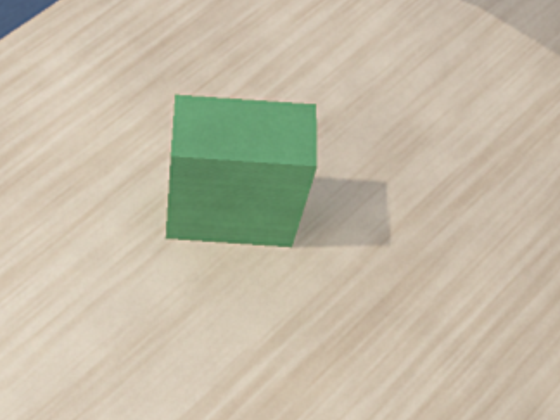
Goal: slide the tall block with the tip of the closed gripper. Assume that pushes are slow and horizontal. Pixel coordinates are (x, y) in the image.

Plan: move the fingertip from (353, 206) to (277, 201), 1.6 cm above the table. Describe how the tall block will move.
It slides along with almost no turn.

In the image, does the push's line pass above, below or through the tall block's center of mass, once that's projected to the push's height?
Through it
